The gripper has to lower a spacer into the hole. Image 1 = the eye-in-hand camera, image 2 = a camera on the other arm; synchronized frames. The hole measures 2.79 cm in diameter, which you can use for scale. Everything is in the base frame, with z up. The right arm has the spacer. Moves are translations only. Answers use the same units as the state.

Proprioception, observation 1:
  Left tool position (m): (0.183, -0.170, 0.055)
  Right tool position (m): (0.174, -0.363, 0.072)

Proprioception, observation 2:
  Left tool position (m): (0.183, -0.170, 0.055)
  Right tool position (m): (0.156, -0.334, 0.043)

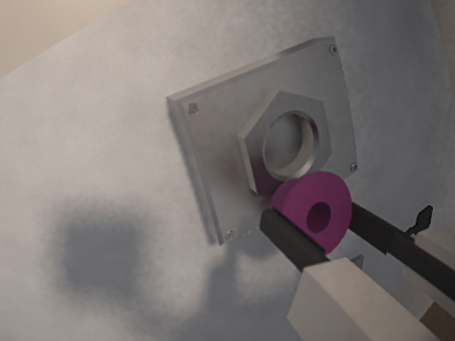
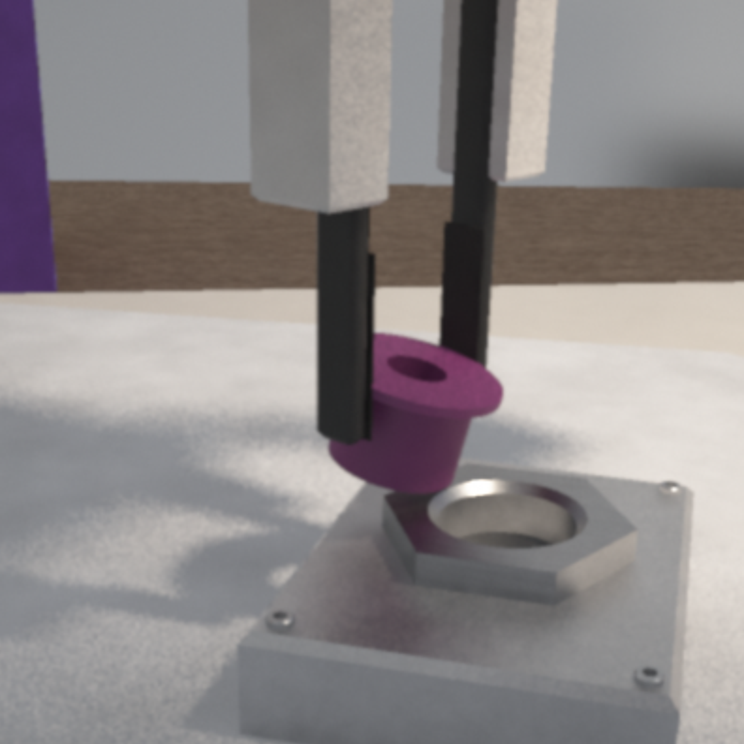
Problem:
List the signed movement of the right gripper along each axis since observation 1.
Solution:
(-0.018, 0.029, -0.029)
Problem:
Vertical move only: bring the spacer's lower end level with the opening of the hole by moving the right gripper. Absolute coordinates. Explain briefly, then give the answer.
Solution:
Now at (0.156, -0.334, 0.043)
Move by (0.000, 0.000, -0.005)
x: 0.156 + 0.000 = 0.156
y: -0.334 + 0.000 = -0.334
z: 0.043 - 0.005 = 0.038
=> (0.156, -0.334, 0.038)
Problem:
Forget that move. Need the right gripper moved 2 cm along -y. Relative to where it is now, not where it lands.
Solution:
(0.000, -0.020, 0.000)
